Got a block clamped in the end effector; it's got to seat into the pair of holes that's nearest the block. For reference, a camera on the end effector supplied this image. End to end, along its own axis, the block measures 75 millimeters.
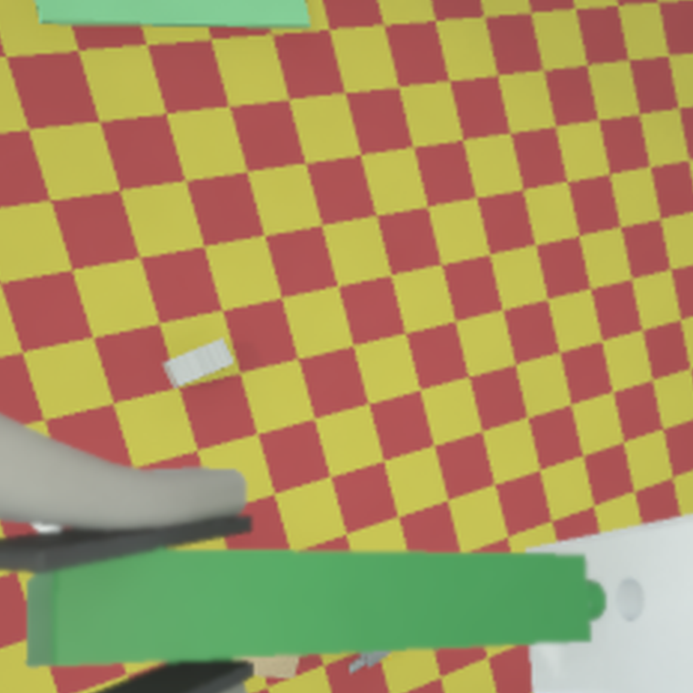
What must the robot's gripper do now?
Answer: It's lined up and straight, so push it straight in.

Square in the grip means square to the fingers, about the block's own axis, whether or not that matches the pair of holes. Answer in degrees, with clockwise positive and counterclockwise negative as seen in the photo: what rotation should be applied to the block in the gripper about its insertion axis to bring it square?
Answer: +14°

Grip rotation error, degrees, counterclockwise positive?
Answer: +14°

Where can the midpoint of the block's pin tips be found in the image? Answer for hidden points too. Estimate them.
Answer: [553, 604]

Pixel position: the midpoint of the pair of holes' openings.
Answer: [585, 603]

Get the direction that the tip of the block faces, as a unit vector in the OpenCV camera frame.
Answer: [0.89, 0.03, 0.46]

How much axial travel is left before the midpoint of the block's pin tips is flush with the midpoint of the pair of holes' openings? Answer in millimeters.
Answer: 6.3 mm

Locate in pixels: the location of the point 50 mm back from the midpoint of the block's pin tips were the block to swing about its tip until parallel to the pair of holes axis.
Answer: [243, 611]

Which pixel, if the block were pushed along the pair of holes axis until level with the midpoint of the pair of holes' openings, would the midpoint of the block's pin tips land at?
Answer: [585, 604]
